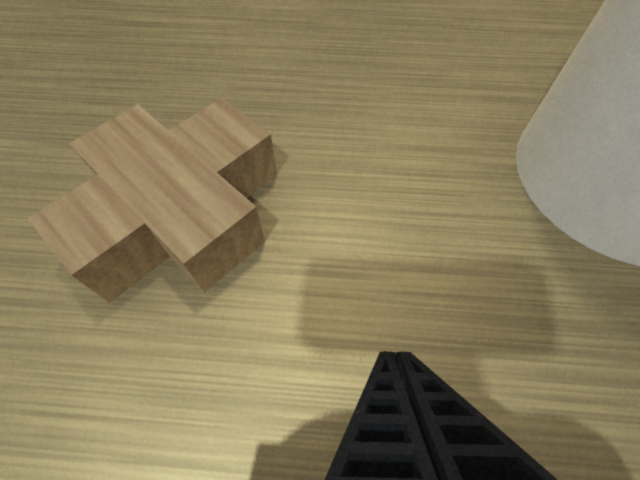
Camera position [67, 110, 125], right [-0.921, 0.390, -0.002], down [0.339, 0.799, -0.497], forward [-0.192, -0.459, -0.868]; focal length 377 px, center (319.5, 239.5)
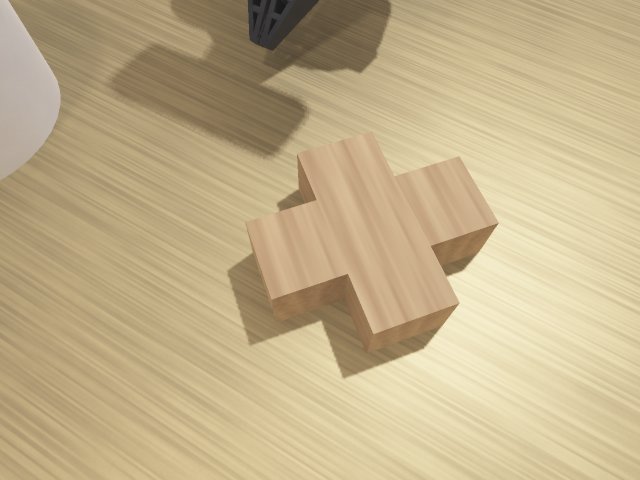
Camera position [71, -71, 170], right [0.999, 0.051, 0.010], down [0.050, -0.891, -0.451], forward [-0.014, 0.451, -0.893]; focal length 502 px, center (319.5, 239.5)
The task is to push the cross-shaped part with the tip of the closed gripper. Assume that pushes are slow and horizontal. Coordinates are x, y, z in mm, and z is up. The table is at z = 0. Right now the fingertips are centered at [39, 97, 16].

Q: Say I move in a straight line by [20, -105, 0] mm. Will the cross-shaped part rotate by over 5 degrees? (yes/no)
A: yes

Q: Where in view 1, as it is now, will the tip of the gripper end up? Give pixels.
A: [221, 131]

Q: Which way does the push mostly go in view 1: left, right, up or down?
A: up
